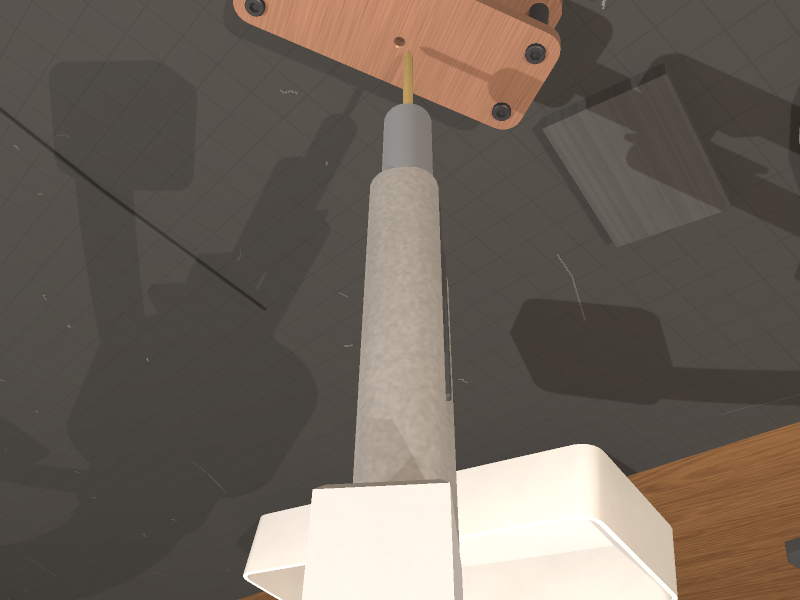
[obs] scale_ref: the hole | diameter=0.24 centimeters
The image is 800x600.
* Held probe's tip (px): (408, 50)
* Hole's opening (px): (399, 42)
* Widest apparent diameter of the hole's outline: 10 px
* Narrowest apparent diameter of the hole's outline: 9 px
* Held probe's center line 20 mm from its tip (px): (407, 98)
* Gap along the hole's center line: 4 mm
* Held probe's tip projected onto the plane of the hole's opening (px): (410, 42)
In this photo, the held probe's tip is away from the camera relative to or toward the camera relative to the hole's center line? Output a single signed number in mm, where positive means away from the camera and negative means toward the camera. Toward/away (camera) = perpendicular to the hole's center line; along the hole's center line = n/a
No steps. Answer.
-1
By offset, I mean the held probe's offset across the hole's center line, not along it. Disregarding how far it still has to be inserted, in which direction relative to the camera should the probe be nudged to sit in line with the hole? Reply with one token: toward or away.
away
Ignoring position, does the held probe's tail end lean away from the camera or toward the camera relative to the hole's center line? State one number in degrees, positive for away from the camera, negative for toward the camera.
-2.8
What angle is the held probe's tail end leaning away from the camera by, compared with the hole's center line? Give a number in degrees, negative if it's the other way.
-2.8
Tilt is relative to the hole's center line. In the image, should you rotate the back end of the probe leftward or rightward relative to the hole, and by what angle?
Leftward, 8.1°
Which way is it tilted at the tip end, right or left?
left
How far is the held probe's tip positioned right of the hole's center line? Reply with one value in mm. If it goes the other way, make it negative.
+3
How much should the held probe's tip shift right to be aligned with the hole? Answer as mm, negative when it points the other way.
-3
